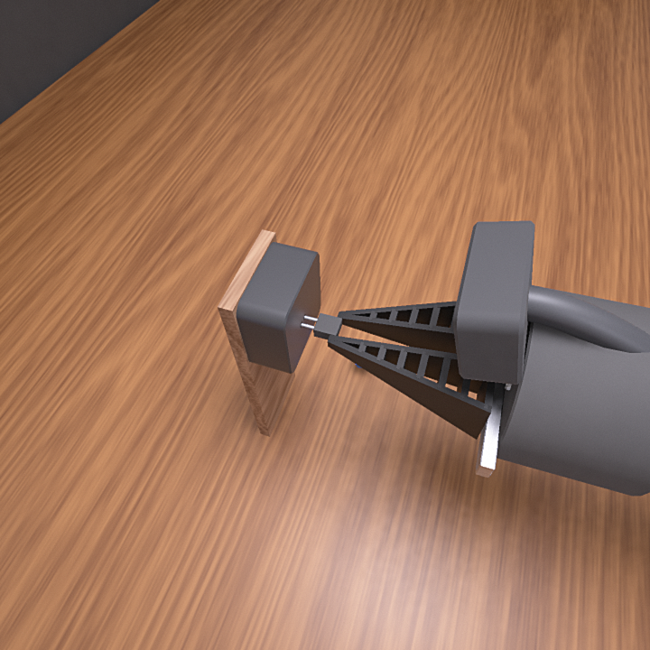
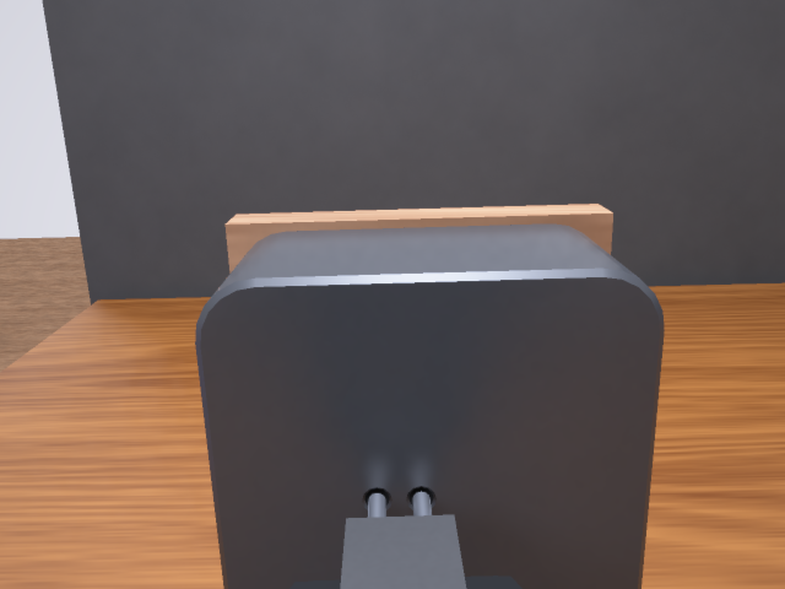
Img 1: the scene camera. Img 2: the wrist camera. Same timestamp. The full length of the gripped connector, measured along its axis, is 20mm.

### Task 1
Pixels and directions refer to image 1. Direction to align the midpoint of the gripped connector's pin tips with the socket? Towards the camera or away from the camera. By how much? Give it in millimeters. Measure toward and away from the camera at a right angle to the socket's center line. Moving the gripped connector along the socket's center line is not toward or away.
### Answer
0.1 mm away

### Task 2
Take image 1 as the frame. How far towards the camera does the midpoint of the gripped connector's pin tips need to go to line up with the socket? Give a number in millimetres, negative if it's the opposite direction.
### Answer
-0.1

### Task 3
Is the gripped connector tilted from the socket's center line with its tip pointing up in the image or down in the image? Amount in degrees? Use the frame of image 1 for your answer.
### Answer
1 degree down

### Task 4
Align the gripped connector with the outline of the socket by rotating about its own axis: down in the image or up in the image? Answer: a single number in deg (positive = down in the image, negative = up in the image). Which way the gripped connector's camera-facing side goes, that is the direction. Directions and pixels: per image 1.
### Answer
0

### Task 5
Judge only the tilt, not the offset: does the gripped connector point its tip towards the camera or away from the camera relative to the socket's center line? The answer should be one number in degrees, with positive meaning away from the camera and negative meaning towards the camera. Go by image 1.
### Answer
0
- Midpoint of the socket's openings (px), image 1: (303, 321)
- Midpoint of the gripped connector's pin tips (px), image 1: (303, 321)
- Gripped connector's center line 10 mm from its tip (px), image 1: (321, 325)
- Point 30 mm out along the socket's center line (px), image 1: (358, 335)
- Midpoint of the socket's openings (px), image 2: (399, 499)
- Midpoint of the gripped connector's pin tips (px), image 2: (399, 500)
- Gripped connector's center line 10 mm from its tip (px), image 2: (401, 555)
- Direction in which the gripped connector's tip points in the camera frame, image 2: [-0.01, -0.29, 0.96]
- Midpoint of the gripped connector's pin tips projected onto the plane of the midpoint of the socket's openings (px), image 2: (399, 499)
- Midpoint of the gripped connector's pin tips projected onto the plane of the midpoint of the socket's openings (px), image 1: (303, 321)
